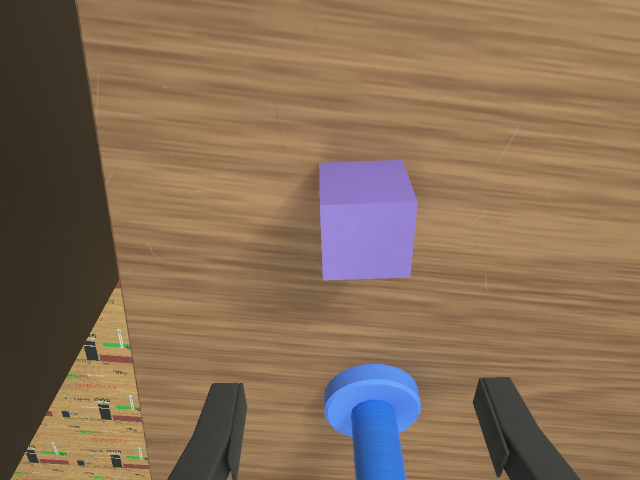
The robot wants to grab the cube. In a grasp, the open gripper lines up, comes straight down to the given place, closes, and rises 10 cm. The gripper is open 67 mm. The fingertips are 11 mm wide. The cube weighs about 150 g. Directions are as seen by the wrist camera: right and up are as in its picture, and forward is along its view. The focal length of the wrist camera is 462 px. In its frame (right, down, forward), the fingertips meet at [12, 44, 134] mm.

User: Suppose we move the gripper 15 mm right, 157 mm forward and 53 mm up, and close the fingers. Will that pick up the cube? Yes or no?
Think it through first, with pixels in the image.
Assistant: Open fingertips: [308, 228] and [415, 225]
Their height above the table: 36 mm
Way in: clear.
The fingers overlap it by 19 mm from their tips.
Width at the pads: 54 mm
Once gripped, the pads press on it head-on.
Weight: about 150 g
Center of mass: [363, 218], 1 mm horizontally from the middle of where it's gripped
The pads can hold that.
Answer: Yes
